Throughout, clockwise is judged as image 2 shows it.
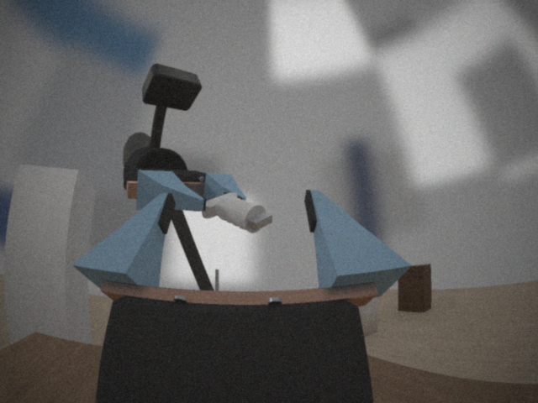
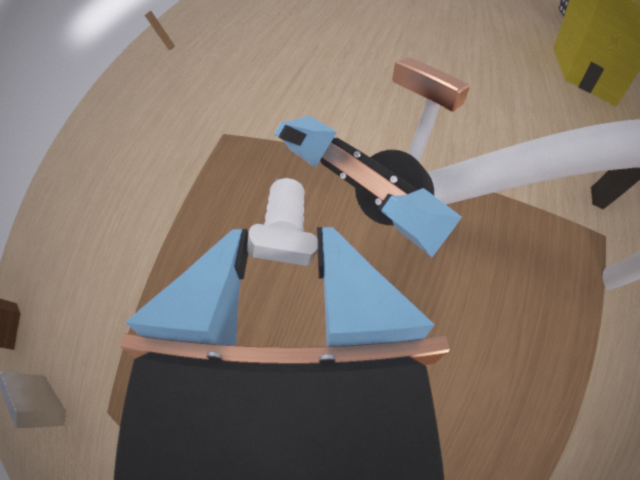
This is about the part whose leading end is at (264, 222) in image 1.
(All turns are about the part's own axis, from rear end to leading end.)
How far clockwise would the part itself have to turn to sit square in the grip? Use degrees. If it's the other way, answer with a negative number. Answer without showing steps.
-16
